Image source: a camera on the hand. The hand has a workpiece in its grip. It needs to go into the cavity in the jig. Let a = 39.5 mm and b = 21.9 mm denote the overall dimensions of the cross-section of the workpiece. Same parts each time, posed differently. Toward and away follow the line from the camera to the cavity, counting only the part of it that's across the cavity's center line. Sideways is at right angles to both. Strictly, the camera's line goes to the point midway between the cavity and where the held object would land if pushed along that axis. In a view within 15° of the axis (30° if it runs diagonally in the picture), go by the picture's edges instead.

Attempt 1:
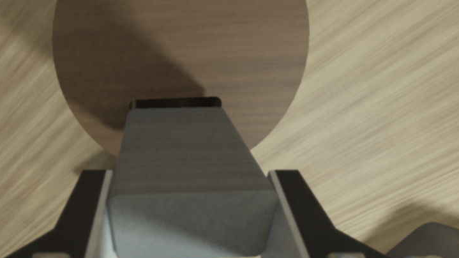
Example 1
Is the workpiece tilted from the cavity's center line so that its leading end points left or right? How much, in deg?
Left, 2°

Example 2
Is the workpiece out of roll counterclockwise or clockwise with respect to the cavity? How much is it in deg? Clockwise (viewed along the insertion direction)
Clockwise, 2°

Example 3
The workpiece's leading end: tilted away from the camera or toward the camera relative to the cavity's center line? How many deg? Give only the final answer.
Away, 3°

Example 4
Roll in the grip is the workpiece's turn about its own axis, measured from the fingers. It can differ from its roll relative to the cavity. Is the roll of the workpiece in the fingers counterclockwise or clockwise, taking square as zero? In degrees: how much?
0°

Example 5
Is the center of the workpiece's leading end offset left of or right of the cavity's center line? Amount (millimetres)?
0.0 mm

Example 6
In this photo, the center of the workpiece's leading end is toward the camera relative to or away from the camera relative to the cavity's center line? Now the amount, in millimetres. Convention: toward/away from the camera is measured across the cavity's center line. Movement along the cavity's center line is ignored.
Away, 0.1 mm

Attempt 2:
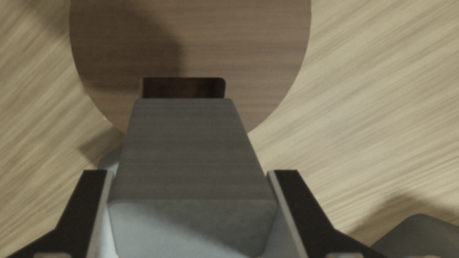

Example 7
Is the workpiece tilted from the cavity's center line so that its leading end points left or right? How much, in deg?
0°

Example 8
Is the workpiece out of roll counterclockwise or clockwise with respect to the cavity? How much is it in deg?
0°

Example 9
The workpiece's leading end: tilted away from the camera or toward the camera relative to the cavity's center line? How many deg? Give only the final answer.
0°

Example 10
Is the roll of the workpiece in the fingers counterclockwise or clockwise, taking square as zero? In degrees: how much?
0°

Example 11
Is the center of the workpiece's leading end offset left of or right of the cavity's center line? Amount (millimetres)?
0.0 mm

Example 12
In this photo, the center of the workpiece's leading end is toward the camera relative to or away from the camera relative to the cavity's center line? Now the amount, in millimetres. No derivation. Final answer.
0.0 mm

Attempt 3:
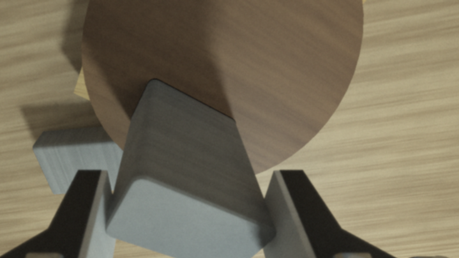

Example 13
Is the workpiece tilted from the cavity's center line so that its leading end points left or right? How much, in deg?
0°

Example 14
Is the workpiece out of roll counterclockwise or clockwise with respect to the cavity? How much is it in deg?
0°

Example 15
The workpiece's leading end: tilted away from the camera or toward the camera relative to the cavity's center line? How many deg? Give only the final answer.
0°

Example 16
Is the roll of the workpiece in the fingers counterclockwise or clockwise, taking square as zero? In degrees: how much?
Clockwise, 28°

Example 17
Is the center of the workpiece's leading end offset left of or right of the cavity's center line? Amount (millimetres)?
0.0 mm

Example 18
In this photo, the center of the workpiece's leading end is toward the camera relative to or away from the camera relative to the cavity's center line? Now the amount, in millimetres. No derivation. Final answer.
Toward, 0.1 mm

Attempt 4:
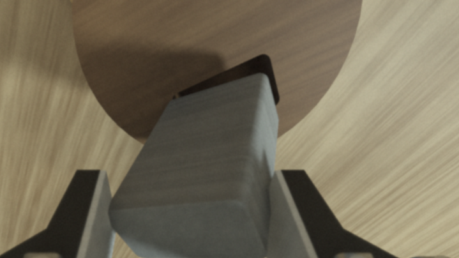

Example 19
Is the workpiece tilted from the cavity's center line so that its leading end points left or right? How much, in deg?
Right, 19°

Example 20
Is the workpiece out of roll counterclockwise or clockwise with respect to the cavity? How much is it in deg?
0°

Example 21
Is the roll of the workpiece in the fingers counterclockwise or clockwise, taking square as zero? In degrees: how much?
Counterclockwise, 27°

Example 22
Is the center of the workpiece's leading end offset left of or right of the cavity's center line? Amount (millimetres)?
Left, 3.2 mm

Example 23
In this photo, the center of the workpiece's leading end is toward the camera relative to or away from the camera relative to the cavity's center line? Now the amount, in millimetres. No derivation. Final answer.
Away, 0.7 mm

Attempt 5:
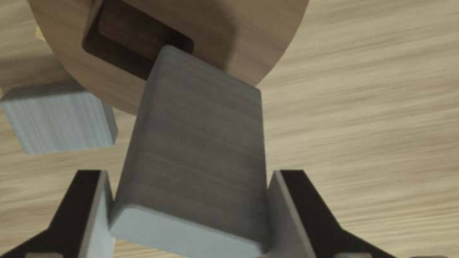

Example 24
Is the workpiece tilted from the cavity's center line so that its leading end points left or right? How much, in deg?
Right, 7°

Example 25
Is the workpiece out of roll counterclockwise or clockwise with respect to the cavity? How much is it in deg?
Counterclockwise, 1°

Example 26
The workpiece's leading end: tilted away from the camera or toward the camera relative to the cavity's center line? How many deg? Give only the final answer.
Toward, 19°

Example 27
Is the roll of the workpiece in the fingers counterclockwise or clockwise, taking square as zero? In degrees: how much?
Clockwise, 24°

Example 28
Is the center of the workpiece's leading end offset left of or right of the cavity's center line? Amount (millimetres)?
Right, 24.5 mm

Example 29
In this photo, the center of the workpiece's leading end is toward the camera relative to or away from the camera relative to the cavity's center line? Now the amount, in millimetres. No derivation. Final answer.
Away, 11.4 mm

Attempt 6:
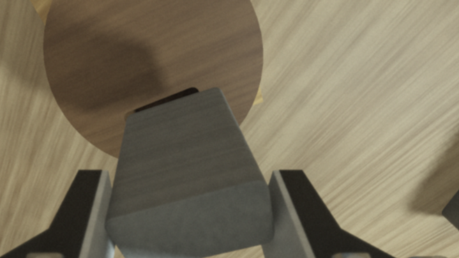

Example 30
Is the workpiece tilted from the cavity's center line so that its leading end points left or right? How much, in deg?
Left, 2°

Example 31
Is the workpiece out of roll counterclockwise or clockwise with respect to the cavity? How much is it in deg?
Clockwise, 4°

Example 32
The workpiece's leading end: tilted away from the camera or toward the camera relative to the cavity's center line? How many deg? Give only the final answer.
0°

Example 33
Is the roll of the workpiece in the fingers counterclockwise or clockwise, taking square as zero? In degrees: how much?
Counterclockwise, 18°

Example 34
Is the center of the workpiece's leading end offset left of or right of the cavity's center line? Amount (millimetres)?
Right, 5.7 mm

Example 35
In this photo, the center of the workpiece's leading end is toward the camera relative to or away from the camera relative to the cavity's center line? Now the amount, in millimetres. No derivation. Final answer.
Toward, 10.7 mm

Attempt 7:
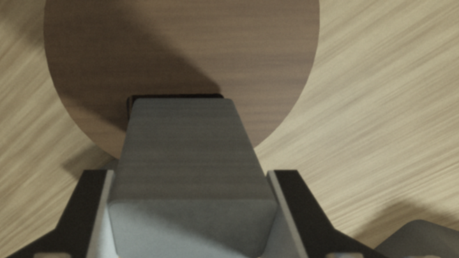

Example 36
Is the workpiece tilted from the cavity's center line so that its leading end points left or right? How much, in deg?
Right, 3°

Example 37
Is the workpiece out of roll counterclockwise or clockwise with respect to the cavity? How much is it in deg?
0°

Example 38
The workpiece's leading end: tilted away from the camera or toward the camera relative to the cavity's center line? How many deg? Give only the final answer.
0°

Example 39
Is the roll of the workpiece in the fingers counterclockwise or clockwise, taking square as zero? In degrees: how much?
0°

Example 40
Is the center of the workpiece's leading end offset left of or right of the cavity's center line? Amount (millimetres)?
Right, 2.9 mm
